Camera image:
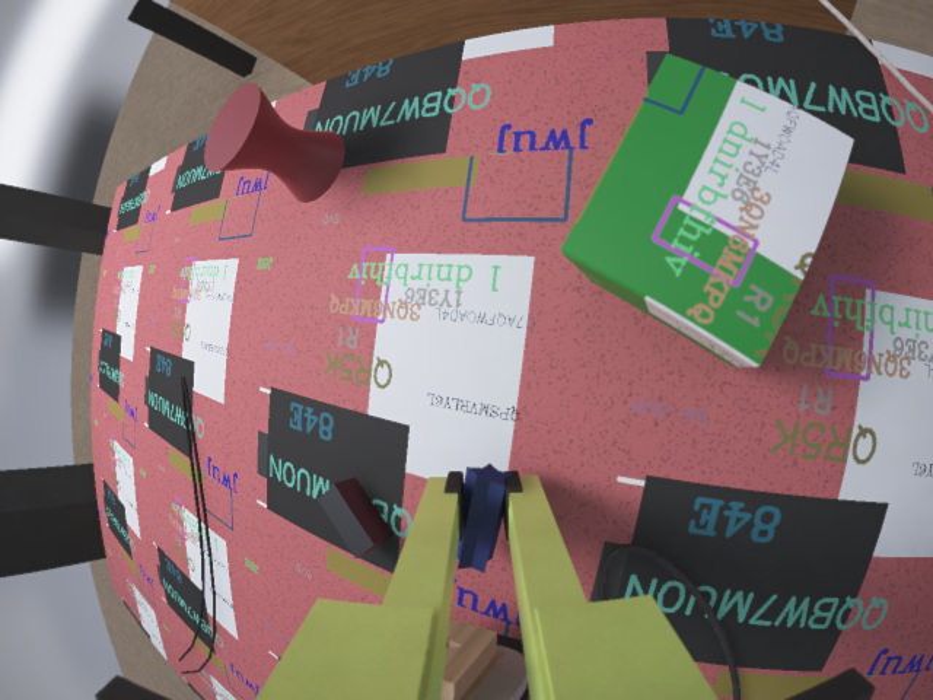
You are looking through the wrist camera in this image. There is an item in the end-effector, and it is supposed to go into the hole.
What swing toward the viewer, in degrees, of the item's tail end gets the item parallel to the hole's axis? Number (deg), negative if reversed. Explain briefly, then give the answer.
If it were straight, the item would be seen about 63° from end-on
It's seen about 50° from end-on
Its tail end leans 63 - 50 = 13° toward the viewer, so its tip points away from the viewer
Final answer: -13

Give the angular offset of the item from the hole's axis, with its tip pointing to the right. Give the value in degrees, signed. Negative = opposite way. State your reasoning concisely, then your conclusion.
Tip at (471, 559)
30 mm back along its center line: (487, 486)
If it were straight, that would be at (475, 476)
The difference has a component of 11.0 px to the right
At about 3.21 px/mm, that's 11.0 / 3.21 = 3.4 mm
Its tail end leans asin(3.4 / 30) = 7° that way, so its tip points to the left
Final answer: -7

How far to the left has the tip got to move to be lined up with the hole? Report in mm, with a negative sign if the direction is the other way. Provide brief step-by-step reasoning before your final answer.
Tip at (471, 559), hole at (435, 642)
Gap along the axis ≈ 19.1 mm
Pushed straight in, it lands at (469, 605)
Its miss has a component of 31.8 px to the right
Scale that way ≈ 3.07 px/mm
Offset = 31.8 / 3.07 = 10.4 mm
Final answer: 10.4

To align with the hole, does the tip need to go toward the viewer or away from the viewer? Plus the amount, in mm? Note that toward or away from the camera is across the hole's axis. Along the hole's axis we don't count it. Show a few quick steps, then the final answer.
Tip at (471, 559), hole at (435, 642)
Gap along the axis ≈ 19.1 mm
Pushed straight in, it lands at (469, 605)
Its miss has a component of 38.0 px away from the viewer
Scale that way ≈ 1.67 px/mm
Offset = 38.0 / 1.67 = 22.8 mm
Final answer: Toward, 22.8 mm

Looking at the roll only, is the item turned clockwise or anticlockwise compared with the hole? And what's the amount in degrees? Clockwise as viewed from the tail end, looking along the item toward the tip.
Anticlockwise, 26 degrees

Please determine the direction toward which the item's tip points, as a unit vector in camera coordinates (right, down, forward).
[-0.17, 0.97, 0.20]

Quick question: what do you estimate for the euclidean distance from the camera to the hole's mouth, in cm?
14.1 cm

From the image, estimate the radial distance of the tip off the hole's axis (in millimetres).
25.1 mm
